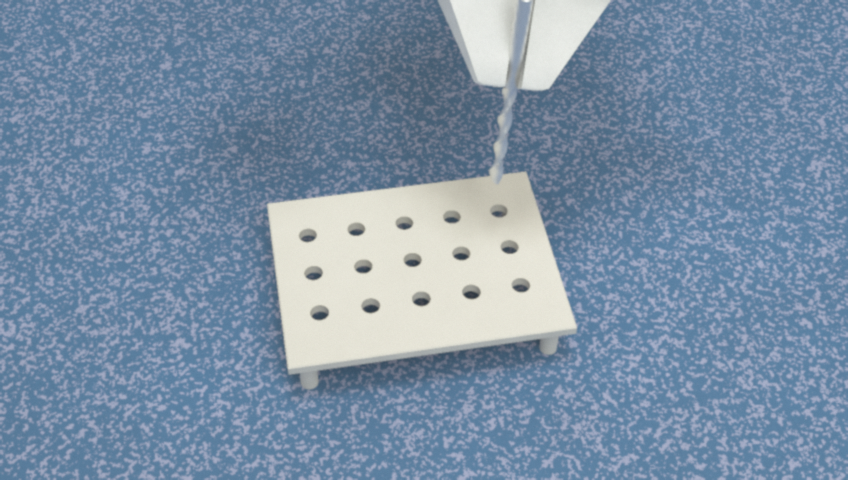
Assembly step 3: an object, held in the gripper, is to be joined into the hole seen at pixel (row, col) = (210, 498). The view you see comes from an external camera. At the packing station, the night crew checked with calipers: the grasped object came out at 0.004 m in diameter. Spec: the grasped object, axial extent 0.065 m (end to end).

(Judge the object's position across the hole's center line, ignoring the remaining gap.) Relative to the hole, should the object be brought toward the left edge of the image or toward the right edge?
It should be brought toward the right edge.
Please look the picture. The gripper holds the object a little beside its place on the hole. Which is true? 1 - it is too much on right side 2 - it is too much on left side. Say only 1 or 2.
2
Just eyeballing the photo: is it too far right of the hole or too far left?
It's too far left.
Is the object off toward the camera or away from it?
toward
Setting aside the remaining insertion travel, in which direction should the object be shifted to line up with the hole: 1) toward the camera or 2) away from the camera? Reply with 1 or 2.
2
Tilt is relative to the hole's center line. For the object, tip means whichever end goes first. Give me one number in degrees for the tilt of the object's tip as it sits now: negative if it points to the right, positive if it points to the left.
+3°
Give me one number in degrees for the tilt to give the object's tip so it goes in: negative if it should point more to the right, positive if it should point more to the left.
-3°
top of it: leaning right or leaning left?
right
